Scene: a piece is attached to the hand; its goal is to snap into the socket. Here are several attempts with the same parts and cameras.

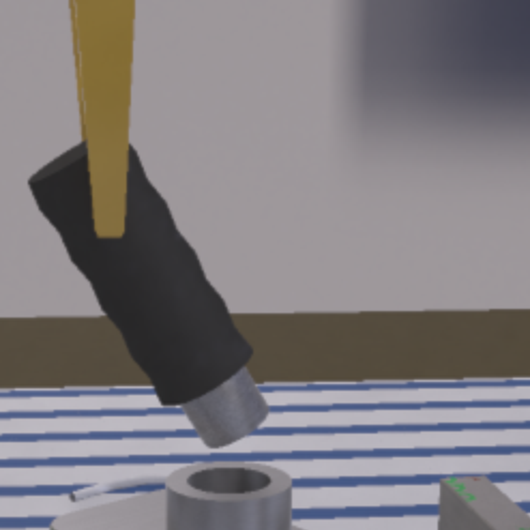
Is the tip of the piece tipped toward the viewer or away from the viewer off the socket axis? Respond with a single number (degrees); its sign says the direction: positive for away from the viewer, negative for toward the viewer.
+5
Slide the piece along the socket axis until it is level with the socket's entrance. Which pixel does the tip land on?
[237, 479]

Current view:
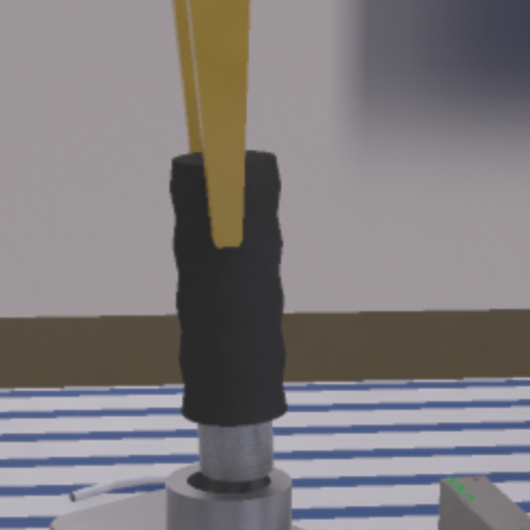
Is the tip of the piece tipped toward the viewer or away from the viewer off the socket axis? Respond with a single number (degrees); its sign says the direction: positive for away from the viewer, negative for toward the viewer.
+1
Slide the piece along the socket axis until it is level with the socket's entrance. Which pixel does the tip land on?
[237, 479]

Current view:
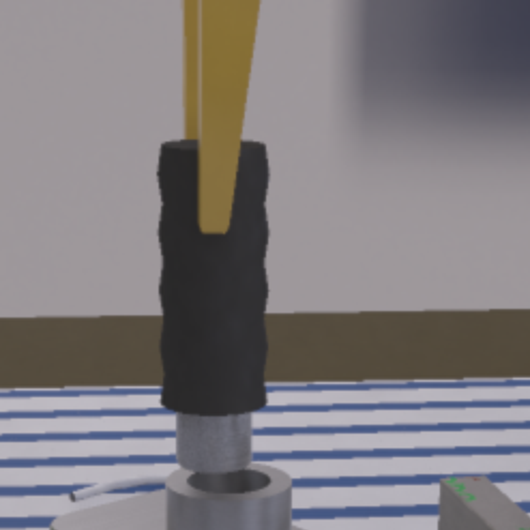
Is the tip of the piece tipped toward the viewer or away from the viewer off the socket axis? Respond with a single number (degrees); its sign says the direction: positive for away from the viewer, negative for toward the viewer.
0
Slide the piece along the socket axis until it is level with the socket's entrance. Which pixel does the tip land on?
[214, 483]

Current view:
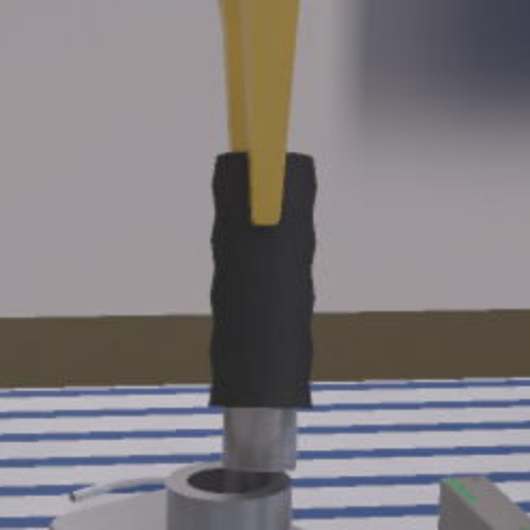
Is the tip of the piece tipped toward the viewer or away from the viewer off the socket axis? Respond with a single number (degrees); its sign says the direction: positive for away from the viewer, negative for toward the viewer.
-15
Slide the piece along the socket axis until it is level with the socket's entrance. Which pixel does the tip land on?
[259, 478]
